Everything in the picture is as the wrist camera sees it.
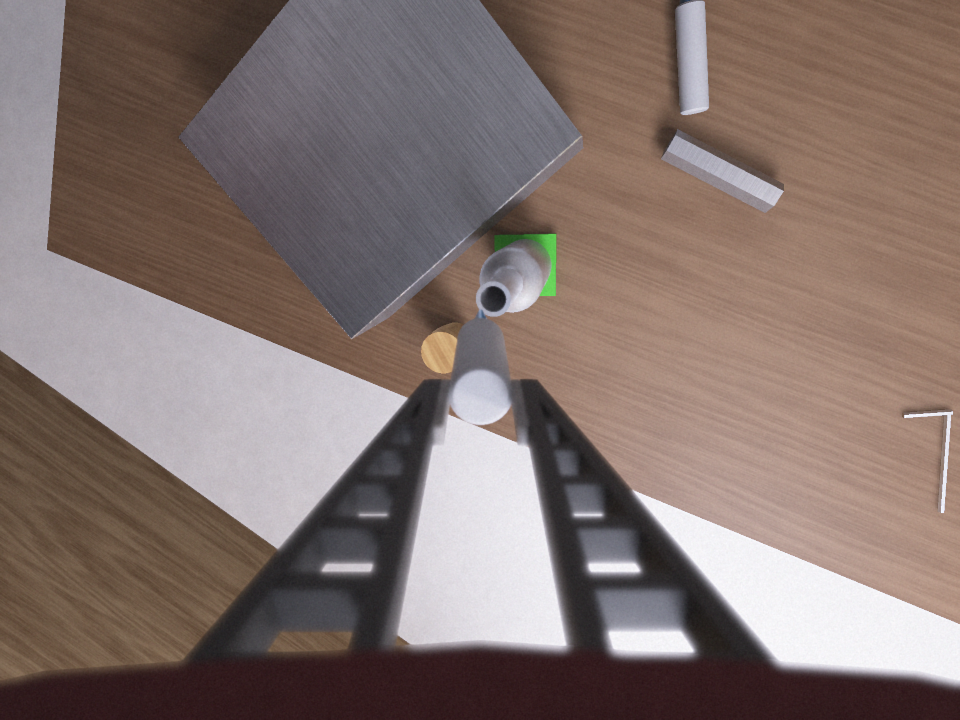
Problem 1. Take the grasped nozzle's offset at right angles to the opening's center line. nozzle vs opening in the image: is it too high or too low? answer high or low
low
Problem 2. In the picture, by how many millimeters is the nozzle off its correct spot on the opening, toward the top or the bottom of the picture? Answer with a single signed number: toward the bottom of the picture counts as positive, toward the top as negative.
+3.2 mm
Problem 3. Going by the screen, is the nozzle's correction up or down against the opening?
The correction is up on the screen.
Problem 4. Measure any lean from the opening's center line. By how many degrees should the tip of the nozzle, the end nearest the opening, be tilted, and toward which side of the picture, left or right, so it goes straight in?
10° to the right
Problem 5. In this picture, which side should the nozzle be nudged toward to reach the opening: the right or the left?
It should be nudged toward the right.
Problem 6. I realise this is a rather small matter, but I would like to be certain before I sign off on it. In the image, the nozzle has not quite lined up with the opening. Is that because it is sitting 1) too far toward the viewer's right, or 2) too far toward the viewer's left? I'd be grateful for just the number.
2
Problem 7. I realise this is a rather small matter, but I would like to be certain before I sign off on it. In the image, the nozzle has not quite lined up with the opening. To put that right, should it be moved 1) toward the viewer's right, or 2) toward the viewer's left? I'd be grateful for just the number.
1
